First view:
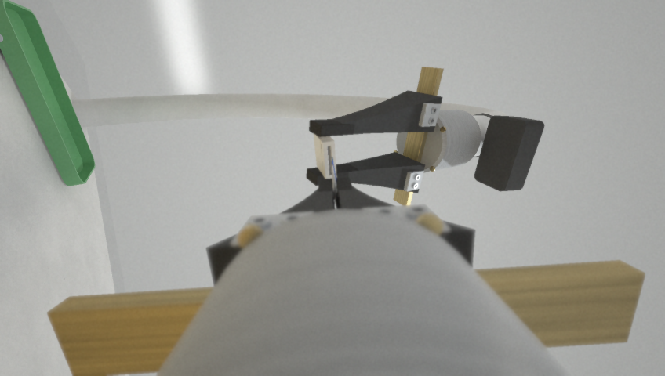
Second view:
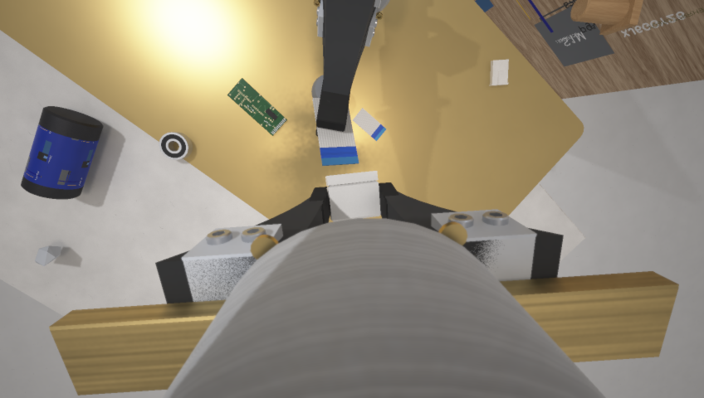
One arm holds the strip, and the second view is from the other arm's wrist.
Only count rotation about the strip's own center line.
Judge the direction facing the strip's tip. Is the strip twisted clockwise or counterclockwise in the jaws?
clockwise

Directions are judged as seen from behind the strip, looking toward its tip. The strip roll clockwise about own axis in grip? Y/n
no

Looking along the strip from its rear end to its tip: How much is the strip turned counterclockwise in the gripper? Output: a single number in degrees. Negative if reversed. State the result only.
+5

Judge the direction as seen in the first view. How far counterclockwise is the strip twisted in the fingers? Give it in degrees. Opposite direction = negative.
+5

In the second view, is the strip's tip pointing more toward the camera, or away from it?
toward
